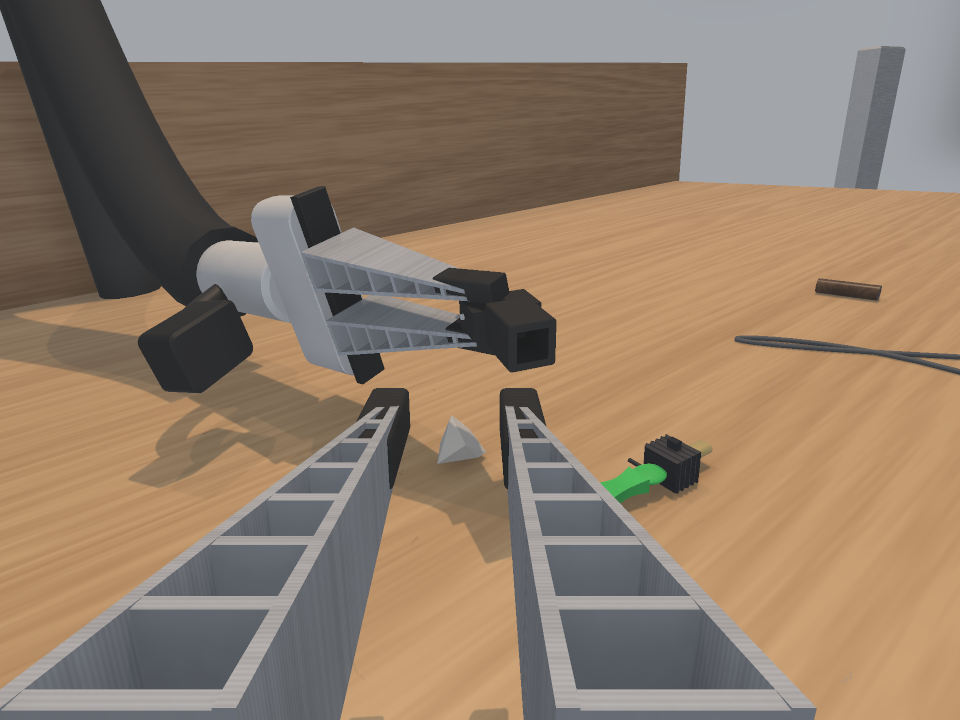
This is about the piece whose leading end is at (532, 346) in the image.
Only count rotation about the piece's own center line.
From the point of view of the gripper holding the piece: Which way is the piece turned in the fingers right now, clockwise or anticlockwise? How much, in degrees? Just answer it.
10° anticlockwise
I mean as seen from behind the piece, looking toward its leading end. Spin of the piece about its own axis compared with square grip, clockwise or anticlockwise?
anticlockwise
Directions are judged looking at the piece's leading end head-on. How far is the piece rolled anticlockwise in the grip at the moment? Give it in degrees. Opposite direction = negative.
-10
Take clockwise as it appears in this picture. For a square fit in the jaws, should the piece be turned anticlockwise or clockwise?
anticlockwise
